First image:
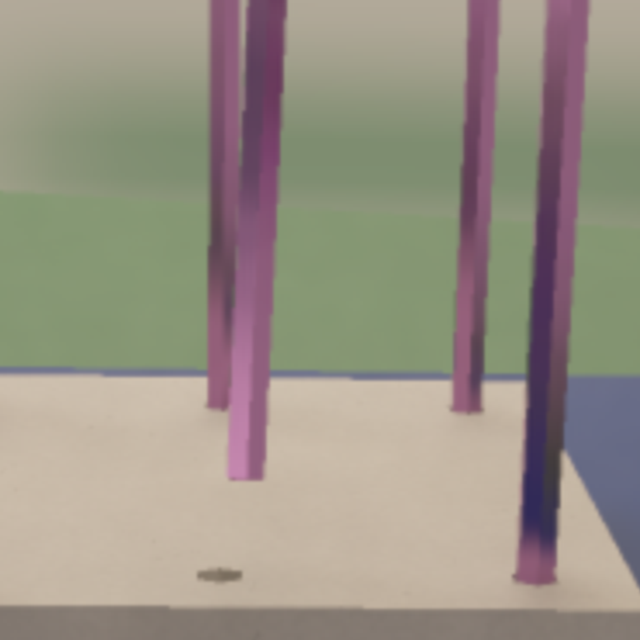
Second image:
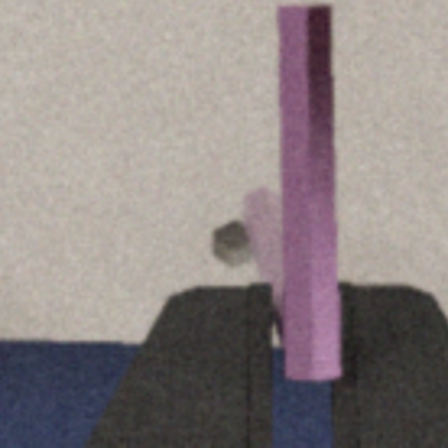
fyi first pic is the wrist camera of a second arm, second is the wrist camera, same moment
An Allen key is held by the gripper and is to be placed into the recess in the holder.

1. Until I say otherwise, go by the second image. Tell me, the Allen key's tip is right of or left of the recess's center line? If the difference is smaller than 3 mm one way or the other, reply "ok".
ok
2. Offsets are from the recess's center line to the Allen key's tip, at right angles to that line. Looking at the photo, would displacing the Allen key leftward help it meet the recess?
Yes
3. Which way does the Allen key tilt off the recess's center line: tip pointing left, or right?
Left
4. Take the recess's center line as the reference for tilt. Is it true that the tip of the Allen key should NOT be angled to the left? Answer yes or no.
yes
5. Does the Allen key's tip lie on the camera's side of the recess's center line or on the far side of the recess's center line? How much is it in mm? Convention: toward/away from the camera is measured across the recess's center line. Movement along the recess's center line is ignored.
Camera's side, 5.1 mm
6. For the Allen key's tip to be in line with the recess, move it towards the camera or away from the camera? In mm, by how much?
Away, 5.1 mm
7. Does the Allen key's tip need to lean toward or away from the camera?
It needs to lean toward the camera.
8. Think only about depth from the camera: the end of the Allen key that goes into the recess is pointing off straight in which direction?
Away from the camera
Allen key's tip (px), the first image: [245, 480]
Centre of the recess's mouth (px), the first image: [220, 575]
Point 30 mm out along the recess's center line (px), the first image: [222, 197]
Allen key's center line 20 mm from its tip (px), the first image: [256, 229]
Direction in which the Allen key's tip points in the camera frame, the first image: [-0.05, 0.98, 0.19]
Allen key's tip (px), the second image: [262, 207]
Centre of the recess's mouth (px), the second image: [235, 243]
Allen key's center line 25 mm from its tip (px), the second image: [281, 259]
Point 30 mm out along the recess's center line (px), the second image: [234, 390]
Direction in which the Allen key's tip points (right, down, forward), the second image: [-0.05, 0.10, 0.99]
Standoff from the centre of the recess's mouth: 6.6 mm
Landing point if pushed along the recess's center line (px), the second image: [261, 181]
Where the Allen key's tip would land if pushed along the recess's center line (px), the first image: [244, 557]
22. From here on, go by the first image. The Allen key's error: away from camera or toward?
Away from the camera.
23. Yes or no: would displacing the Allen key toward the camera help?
Yes
